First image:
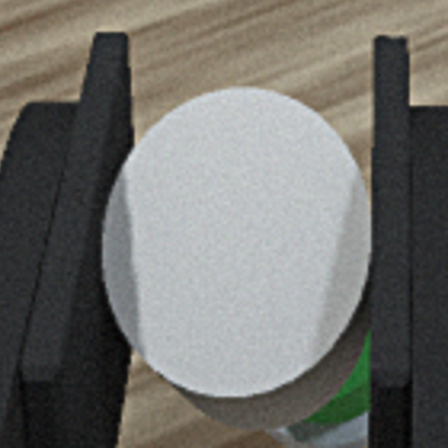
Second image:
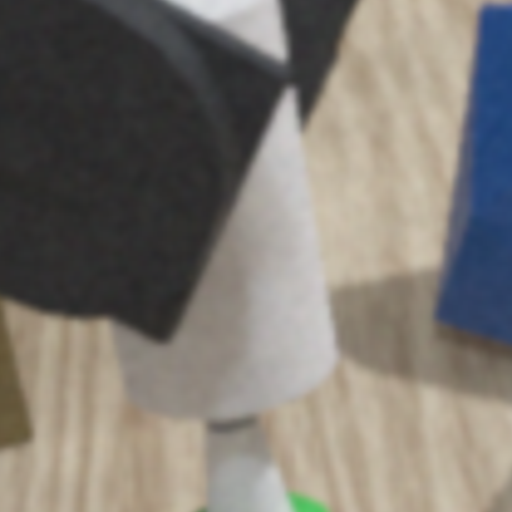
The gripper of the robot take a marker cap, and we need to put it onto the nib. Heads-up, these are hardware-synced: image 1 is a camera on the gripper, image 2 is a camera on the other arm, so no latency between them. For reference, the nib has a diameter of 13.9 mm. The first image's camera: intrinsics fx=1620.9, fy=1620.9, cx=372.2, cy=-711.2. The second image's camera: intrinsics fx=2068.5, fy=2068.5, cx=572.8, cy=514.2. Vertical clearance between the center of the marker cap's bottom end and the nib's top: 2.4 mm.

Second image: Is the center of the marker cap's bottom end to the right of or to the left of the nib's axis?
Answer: Right
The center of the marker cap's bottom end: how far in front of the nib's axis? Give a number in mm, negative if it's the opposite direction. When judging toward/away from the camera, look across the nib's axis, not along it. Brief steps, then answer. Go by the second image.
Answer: Lower end at (231, 372), nib at (231, 420)
Gap along the axis ≈ 2.4 mm
Pushed straight on, it lands at (236, 400)
Its miss has a component of 19.0 px away from the viewer
Scale that way ≈ 5.44 px/mm
Offset = 19.0 / 5.44 = 3.5 mm
Answer: -3.5
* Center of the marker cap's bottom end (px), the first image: (263, 297)
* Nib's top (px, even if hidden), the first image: (311, 292)
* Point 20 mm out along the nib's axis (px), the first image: (293, 251)
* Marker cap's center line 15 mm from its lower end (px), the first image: (251, 269)
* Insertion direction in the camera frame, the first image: [0.03, 0.62, 0.78]
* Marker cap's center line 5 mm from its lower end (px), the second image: (219, 314)
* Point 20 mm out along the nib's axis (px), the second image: (184, 171)
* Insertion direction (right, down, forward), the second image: [0.09, 0.87, 0.48]
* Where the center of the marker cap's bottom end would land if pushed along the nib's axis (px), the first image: (265, 302)
